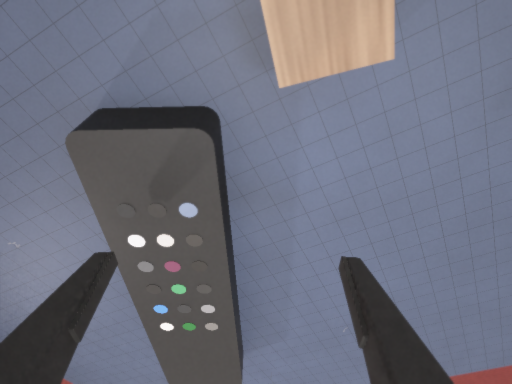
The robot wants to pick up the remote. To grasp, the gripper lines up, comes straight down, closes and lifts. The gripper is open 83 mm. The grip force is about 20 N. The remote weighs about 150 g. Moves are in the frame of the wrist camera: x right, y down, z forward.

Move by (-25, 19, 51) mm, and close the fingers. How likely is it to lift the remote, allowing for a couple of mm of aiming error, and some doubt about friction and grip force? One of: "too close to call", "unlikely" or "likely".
likely

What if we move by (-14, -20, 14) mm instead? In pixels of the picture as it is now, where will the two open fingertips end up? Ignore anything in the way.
(97, 201) and (296, 205)

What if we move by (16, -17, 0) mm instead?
(158, 212) and (381, 217)

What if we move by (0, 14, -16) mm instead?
(94, 309) and (352, 315)

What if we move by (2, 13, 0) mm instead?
(121, 291) and (344, 296)
